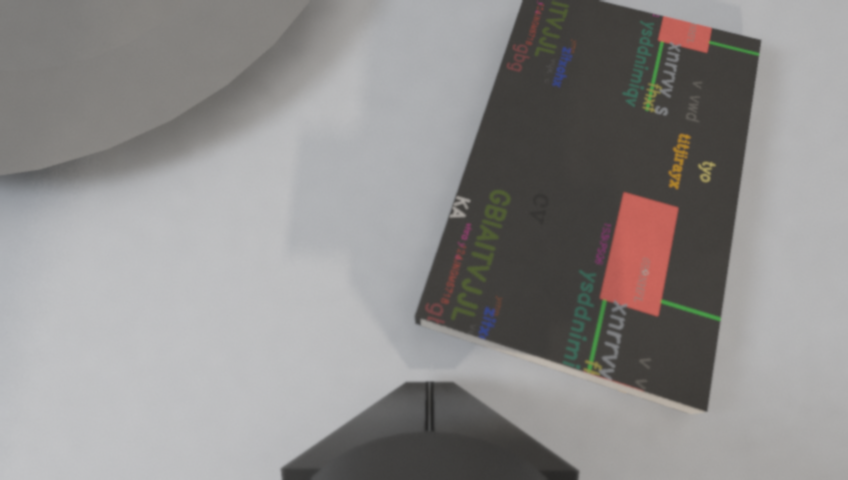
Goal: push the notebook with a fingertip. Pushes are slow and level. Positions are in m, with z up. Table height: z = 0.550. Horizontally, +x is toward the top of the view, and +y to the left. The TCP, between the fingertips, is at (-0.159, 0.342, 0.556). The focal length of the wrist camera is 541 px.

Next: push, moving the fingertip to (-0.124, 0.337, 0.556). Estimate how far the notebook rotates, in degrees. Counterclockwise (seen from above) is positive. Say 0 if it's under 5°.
-8
